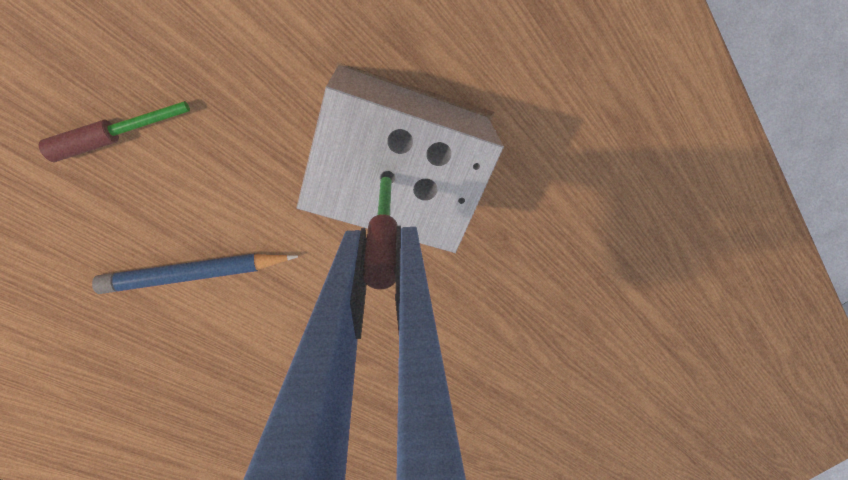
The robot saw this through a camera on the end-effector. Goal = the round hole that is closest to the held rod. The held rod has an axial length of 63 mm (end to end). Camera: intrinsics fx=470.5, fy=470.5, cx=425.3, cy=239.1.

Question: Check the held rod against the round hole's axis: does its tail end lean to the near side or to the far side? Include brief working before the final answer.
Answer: If it were straight, the held rod would be seen about 24° from end-on
It's seen about 26° from end-on
Its tail end leans 26 - 24 = 2° to the far side, so its tip points to the near side
Answer: Far side
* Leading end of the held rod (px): x=385, y=181
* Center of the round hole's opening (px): x=387, y=178
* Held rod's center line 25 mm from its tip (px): x=384, y=212
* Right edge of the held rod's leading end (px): x=391, y=182
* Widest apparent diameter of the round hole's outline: 15 px
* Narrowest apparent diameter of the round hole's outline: 13 px
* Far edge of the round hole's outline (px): x=387, y=184
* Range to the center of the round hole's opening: 19.8 cm
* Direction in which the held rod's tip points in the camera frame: [-0.04, -0.55, 0.83]
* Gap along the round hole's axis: 5.1 mm
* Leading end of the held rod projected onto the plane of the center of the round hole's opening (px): x=386, y=176
